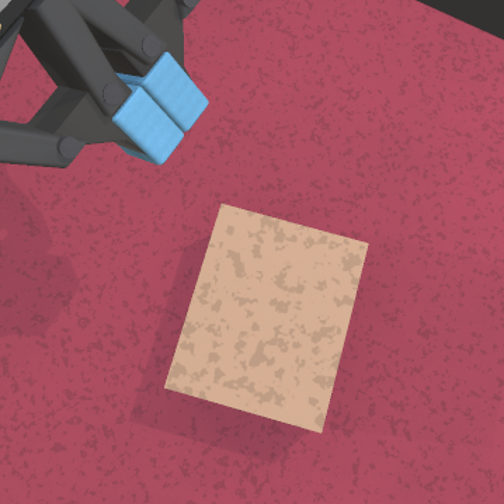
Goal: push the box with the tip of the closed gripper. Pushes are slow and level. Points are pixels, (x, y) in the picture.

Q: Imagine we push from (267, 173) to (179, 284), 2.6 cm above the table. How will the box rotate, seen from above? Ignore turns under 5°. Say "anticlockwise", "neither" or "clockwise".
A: anticlockwise
